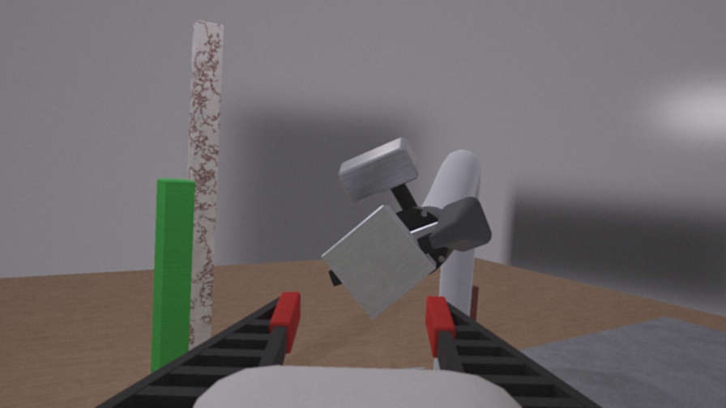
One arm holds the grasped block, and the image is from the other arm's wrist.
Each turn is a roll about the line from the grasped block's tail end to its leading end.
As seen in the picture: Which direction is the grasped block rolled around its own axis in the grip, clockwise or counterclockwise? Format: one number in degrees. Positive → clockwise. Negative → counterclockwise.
-19

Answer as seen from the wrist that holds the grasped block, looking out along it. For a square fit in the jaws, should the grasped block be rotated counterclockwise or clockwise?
counterclockwise
